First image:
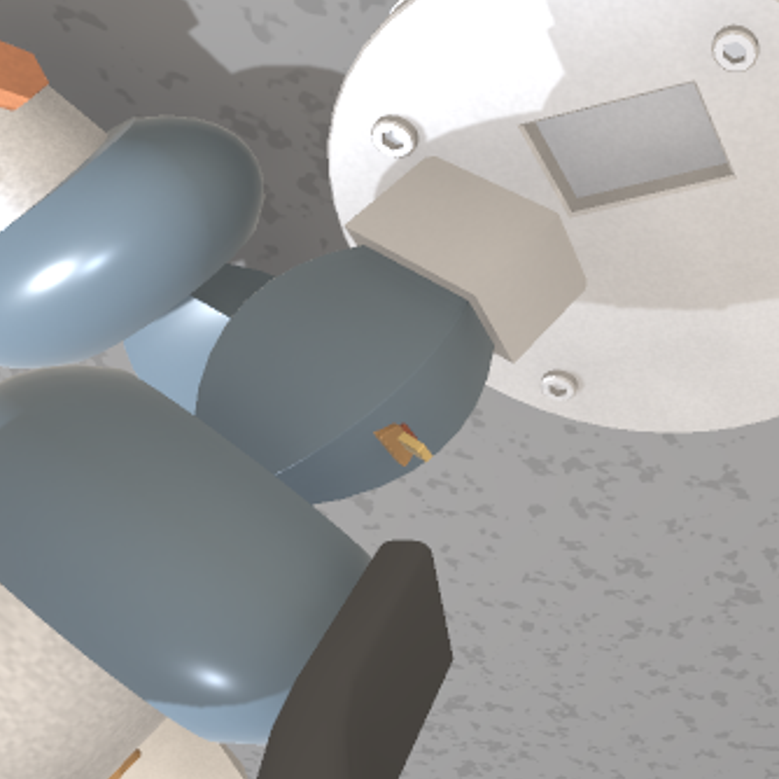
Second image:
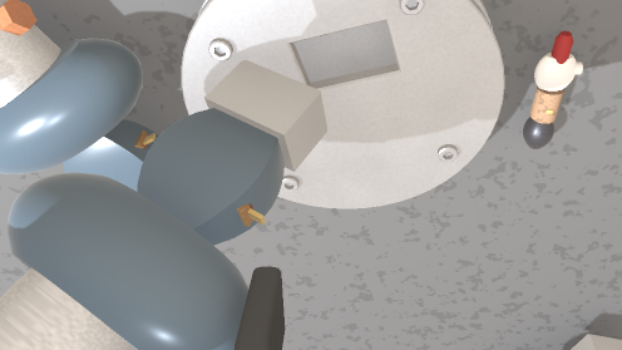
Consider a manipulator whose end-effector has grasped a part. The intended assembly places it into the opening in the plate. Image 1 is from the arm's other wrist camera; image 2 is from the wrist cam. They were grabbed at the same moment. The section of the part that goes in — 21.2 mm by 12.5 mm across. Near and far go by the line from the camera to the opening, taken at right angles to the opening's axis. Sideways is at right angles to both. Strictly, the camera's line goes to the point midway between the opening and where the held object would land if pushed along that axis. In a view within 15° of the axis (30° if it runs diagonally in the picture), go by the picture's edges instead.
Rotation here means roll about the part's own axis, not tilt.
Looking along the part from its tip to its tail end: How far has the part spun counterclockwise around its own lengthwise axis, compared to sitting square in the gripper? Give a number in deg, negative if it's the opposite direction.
-6
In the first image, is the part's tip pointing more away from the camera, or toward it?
away
